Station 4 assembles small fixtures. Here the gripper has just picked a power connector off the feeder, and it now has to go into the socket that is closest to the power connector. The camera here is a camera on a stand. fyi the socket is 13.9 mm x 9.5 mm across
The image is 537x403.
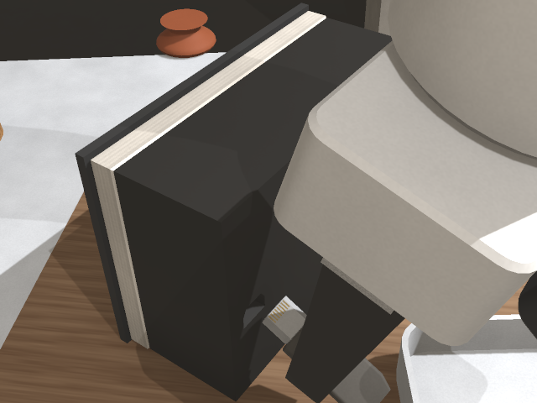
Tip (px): (274, 308)
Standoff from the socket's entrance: 6.8 mm
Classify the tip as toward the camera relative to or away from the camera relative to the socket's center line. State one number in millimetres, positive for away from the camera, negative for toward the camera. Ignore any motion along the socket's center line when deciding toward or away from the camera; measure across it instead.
0.7
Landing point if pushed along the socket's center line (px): (259, 300)
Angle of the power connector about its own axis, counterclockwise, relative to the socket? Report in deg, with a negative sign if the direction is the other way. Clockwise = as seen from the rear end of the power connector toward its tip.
25
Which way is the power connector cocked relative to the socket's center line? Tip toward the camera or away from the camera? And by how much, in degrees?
21° toward
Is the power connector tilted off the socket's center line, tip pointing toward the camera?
Yes
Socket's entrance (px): (254, 309)
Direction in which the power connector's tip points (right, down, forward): [-0.74, -0.66, 0.13]
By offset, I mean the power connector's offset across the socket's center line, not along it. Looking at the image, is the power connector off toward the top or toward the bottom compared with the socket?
It's off toward the top of the image.
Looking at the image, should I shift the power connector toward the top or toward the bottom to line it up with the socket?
Shift it toward the bottom of the image.
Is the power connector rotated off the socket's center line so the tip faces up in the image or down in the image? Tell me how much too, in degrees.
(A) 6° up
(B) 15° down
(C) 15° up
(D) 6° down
C
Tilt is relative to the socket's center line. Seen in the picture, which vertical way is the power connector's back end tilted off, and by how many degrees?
Down, 15°
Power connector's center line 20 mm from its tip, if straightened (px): (318, 332)
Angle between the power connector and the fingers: 98°
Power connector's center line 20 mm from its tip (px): (313, 344)
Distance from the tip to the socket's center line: 3.8 mm
